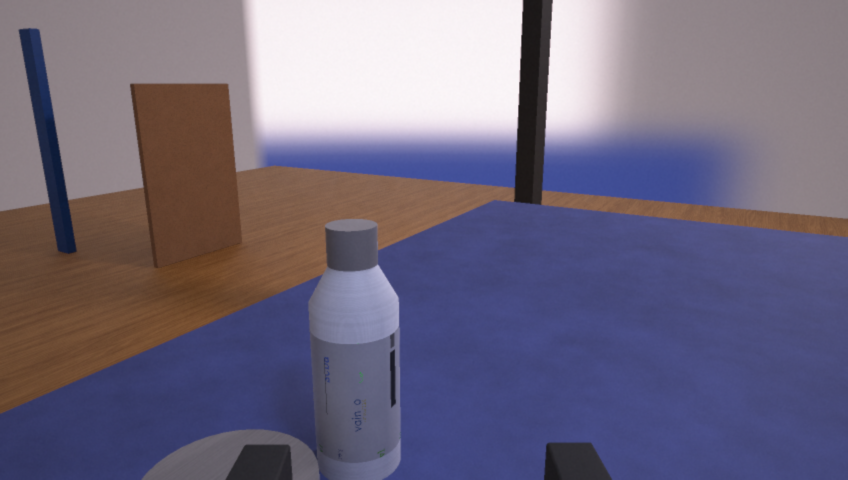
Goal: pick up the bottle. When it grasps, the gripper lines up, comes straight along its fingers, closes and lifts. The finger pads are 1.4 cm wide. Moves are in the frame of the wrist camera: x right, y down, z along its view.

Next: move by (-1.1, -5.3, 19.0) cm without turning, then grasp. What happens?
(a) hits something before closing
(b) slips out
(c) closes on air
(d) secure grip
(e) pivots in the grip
a
